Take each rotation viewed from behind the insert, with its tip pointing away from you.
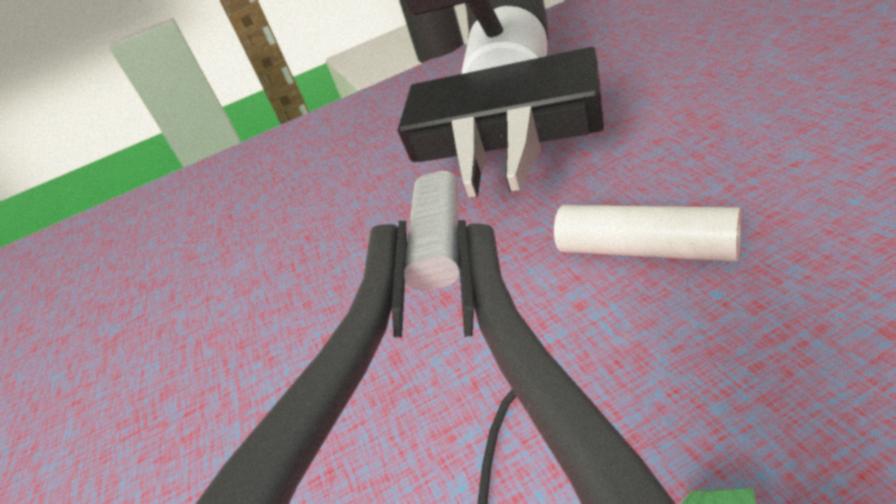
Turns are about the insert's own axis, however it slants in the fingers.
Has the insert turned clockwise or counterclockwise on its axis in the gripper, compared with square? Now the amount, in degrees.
counterclockwise, 17°
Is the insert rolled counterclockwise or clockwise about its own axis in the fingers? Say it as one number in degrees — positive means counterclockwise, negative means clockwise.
17
